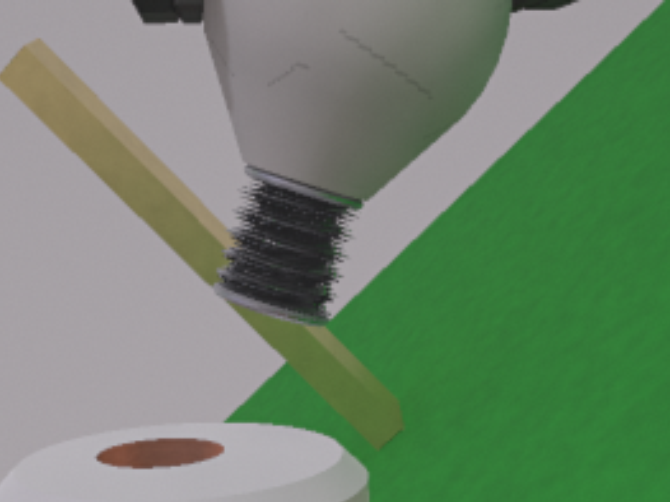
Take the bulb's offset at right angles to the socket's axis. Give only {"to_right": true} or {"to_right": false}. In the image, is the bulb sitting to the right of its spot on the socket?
{"to_right": true}
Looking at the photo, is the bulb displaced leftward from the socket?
No
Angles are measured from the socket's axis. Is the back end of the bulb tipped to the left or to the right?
right
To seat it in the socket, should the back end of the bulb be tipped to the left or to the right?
left
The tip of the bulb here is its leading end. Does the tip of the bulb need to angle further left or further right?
Further right
